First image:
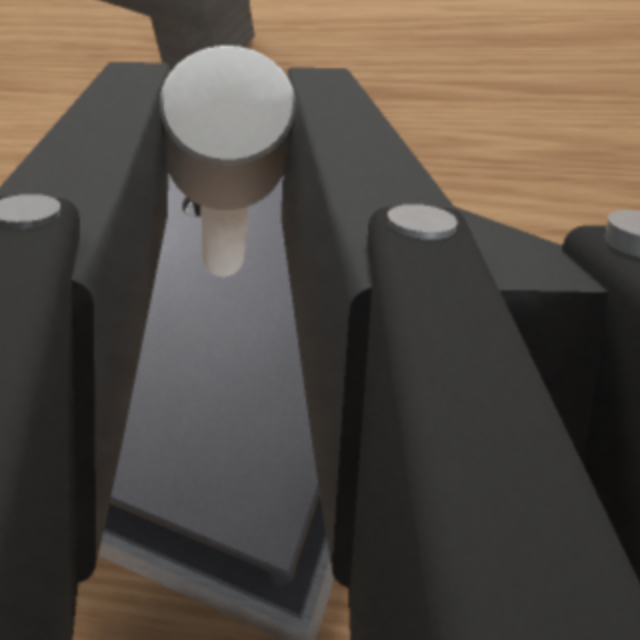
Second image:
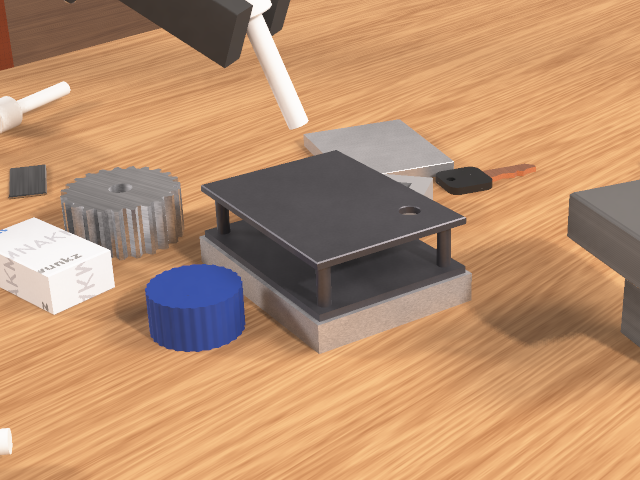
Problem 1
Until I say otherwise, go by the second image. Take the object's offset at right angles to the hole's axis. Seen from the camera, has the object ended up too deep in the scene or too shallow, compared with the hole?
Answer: Too deep
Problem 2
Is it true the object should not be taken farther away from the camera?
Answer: Yes
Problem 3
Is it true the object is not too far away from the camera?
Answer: No
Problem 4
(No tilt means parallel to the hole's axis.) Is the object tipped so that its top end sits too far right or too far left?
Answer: left
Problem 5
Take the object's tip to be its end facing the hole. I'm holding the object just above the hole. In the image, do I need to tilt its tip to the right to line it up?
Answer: No
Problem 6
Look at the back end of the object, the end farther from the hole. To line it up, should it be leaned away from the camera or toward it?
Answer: Toward it
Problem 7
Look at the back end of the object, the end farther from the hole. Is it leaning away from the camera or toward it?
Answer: Away
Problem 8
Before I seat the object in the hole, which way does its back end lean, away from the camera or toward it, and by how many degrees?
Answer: Away from the camera, by 3 degrees.
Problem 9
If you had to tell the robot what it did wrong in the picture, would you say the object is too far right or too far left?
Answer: I'd say it's too far left.
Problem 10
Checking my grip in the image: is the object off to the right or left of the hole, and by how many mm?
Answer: Left, 38.4 mm
